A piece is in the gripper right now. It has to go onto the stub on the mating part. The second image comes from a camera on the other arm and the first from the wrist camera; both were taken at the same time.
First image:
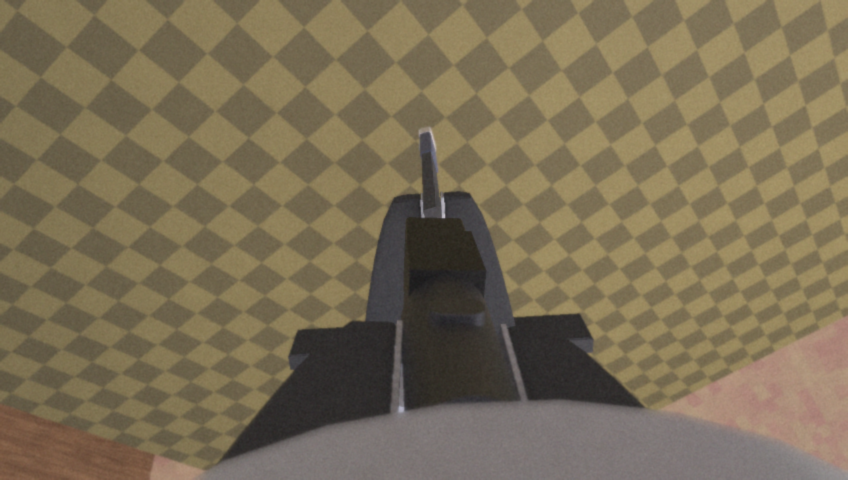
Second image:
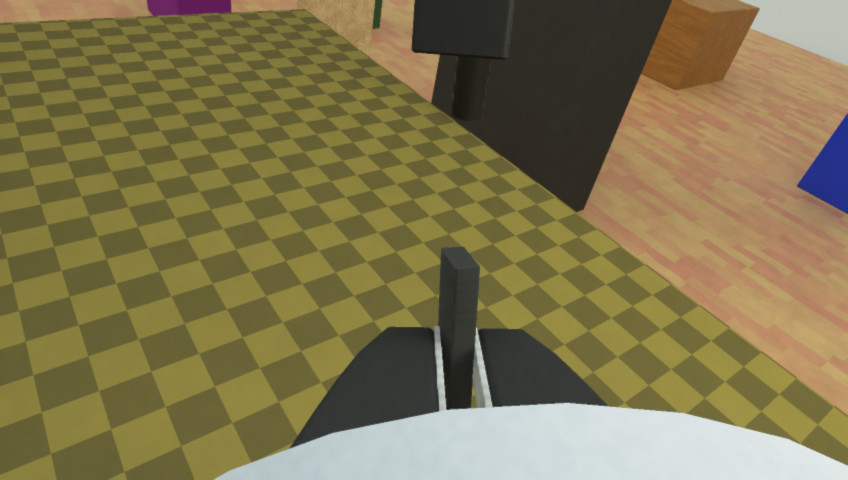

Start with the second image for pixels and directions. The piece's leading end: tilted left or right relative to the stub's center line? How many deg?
left, 3°

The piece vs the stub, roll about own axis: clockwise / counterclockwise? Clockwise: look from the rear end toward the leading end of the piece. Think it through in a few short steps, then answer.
Across its leading end, its midline runs from (417, 51) to (504, 58)
Matched to the stub, that would run from (418, 51) to (501, 57)
So it's rolled about 19° clockwise
Final answer: clockwise

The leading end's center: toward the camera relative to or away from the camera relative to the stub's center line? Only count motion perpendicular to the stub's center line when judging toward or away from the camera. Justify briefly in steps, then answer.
The second image: leading end at (460, 54), stub at (459, 257)
The first image: leading end at (432, 253), stub at (433, 222)
Let g be the gap along the axis, d the offset away from the second image's camera, and s the offset to the right in the second image
s ≈ -1.3 mm
In the second image it looks 28.2 mm out along the axis: 0.92 g + 0.38 d = 28.2
In the first image it looks 6.7 mm out along the axis: 0.36 g - 0.93 d + 0.1 s = 6.7
Solving: g = 29.0 mm, d = 3.9 mm
Final answer: away
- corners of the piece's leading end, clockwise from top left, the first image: (405, 216), (462, 217), (457, 287), (403, 286)
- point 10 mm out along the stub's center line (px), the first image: (434, 236)
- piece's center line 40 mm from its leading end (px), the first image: (451, 359)
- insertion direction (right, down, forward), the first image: [-0.01, -0.38, 0.92]
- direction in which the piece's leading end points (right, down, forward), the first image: [-0.06, -0.37, 0.93]
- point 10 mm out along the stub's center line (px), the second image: (463, 193)
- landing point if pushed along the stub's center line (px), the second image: (452, 247)
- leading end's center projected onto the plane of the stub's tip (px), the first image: (429, 208)

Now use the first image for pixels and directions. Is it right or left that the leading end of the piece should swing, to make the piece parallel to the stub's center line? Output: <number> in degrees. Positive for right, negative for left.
3

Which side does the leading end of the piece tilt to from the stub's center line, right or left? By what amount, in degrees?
left, 3°
